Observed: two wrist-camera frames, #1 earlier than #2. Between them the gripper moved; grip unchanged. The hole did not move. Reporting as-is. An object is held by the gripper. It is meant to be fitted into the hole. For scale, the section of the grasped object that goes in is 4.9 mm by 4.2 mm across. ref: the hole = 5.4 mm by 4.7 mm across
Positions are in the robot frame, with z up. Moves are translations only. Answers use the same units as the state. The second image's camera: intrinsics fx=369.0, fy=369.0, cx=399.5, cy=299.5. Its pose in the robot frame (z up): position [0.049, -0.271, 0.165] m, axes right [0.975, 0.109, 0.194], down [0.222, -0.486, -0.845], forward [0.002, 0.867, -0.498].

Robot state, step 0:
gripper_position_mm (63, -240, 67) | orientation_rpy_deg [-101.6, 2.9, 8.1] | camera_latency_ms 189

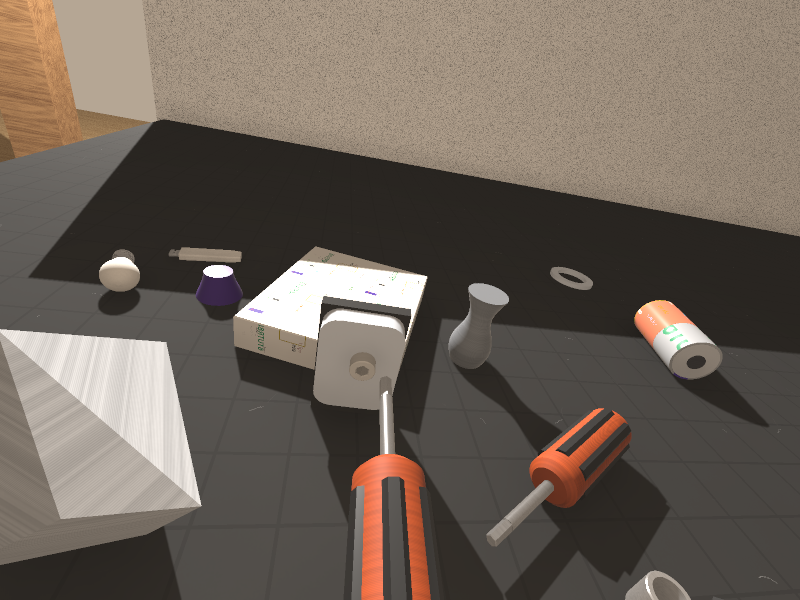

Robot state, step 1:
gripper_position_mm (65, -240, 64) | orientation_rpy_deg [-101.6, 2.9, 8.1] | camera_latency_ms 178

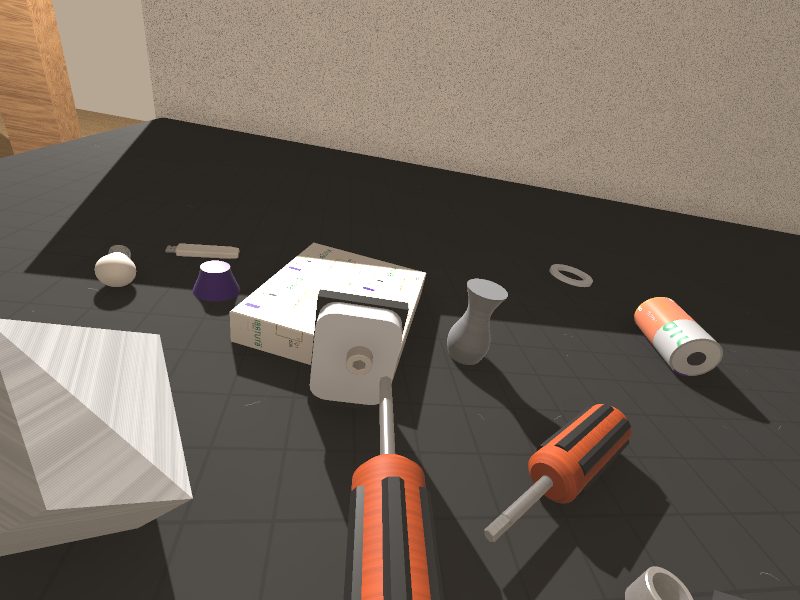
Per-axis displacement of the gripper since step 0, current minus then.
(2, 0, -3)
